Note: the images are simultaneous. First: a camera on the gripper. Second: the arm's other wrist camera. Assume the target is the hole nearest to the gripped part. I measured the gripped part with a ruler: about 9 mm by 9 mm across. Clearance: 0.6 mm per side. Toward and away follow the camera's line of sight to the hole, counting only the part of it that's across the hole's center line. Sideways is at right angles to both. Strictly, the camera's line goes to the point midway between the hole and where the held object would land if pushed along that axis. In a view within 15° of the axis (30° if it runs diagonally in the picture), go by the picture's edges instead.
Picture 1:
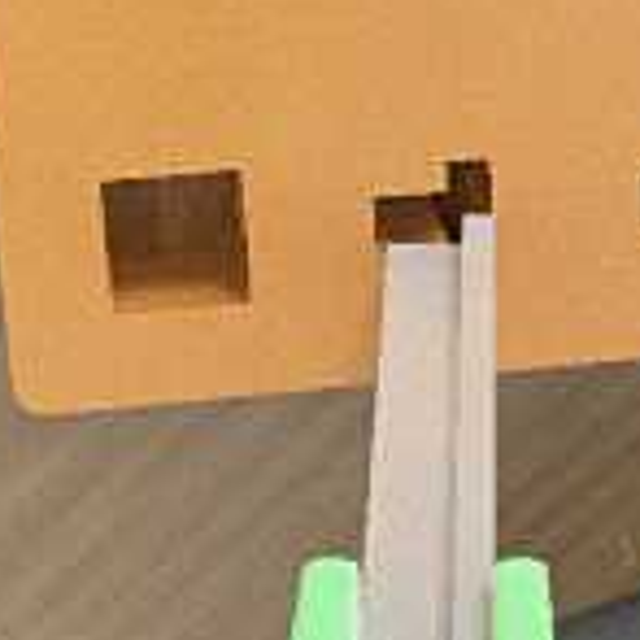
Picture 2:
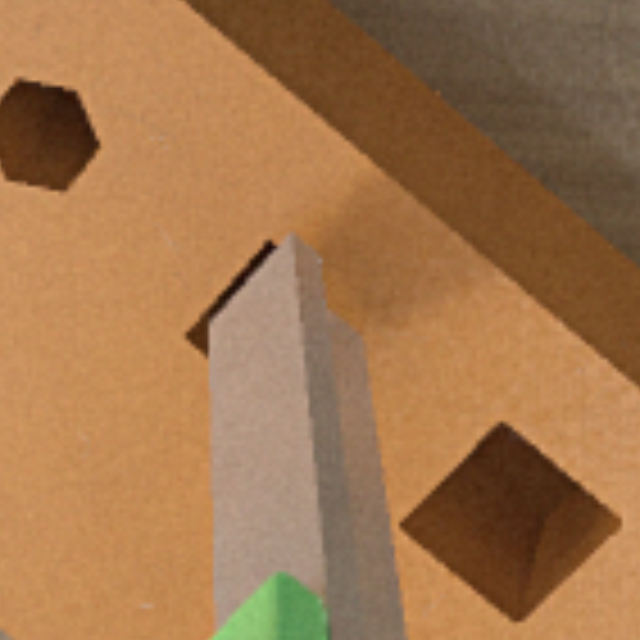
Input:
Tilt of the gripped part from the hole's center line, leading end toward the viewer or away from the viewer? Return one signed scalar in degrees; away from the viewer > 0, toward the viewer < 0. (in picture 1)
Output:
-6

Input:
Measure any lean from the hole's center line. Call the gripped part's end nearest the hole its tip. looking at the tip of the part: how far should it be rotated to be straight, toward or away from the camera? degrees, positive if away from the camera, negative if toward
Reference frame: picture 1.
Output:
+6°

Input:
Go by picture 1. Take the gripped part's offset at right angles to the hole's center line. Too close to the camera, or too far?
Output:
Too far.
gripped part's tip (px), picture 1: (441,261)
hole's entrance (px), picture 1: (433,220)
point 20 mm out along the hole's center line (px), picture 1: (465,293)
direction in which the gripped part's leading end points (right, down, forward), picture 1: [0.00, -0.48, 0.88]
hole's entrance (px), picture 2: (279,333)
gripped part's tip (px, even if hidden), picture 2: (297,314)
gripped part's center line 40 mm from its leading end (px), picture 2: (321,561)
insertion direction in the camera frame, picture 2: [0.23, -0.52, 0.82]
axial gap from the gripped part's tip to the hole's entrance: 2 mm
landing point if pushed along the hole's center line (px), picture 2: (303,302)
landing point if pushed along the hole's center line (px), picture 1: (438,253)
